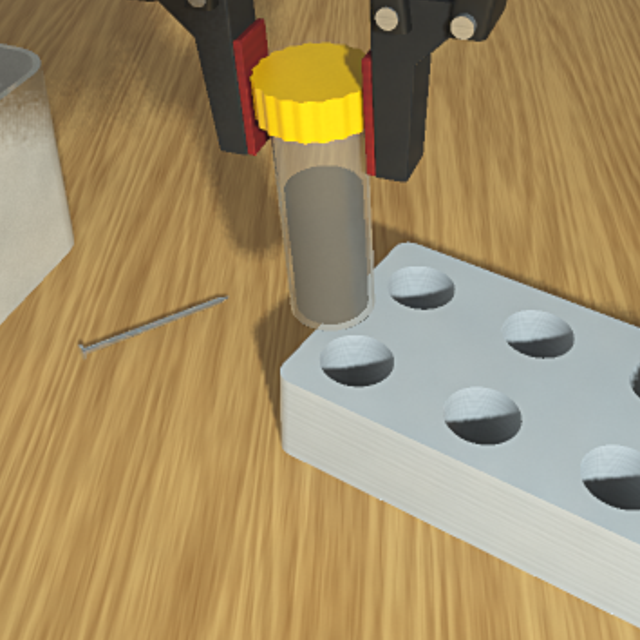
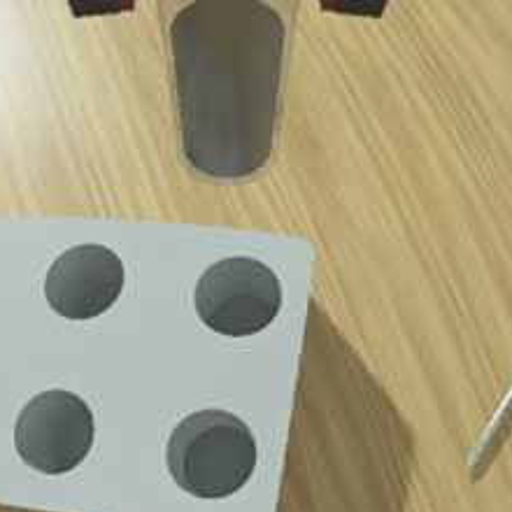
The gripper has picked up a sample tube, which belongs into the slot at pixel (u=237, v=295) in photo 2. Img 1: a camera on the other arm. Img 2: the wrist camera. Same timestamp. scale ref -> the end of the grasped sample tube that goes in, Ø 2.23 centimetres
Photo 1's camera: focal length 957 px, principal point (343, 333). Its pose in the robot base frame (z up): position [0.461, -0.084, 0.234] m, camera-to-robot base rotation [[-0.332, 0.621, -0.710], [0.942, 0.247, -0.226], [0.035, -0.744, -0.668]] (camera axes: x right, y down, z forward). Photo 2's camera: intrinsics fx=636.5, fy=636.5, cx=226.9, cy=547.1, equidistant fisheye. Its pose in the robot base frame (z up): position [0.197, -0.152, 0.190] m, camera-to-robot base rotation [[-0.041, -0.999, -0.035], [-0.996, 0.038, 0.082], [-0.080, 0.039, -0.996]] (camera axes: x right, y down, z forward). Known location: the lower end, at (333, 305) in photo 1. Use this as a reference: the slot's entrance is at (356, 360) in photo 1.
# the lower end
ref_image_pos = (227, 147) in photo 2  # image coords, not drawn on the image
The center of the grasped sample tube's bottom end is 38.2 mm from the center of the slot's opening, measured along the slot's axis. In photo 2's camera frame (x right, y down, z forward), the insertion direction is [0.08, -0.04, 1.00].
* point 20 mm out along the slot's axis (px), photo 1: (360, 310)
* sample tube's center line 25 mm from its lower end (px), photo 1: (326, 228)
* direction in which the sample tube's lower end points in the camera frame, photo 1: [0.05, 0.74, 0.67]
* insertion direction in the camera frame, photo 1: [-0.03, 0.74, 0.67]
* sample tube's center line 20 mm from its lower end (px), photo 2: (227, 89)
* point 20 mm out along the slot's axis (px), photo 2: (232, 266)
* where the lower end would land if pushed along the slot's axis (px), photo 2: (239, 224)
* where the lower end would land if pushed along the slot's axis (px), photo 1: (329, 405)

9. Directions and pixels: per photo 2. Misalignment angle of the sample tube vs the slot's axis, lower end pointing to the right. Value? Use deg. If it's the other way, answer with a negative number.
-5

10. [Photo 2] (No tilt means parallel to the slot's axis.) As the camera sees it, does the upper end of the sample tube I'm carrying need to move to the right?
No

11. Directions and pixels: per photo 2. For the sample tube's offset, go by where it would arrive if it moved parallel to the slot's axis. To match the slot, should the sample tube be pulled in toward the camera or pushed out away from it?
Pulled in

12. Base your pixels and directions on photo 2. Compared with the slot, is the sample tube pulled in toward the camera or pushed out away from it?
Pushed out

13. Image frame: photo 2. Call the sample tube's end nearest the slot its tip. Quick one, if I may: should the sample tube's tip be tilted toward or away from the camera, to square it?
Away

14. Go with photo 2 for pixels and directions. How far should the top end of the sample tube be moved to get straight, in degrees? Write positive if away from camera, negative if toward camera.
-2°

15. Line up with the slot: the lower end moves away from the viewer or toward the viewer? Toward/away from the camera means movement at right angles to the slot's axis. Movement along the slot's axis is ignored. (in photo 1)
away
